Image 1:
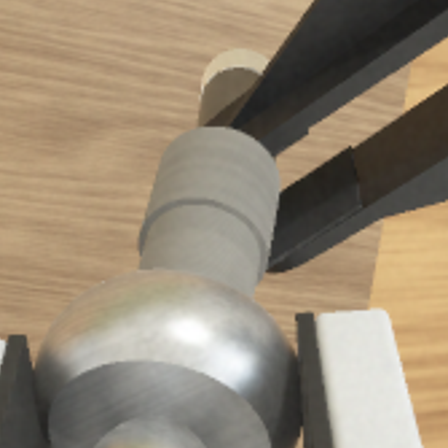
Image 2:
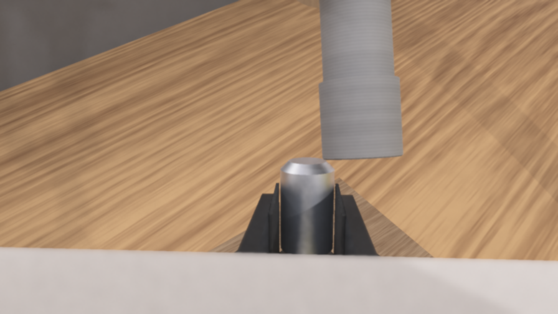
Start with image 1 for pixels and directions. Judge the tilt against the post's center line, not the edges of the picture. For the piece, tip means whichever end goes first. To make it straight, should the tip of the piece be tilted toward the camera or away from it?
The tip should be tilted 9° away from the camera.
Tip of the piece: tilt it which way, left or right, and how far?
4° to the left
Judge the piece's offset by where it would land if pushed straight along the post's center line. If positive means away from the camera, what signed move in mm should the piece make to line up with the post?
+14 mm
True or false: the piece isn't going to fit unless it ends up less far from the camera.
False
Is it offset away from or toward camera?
Toward
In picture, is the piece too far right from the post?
No
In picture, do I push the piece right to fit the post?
Yes
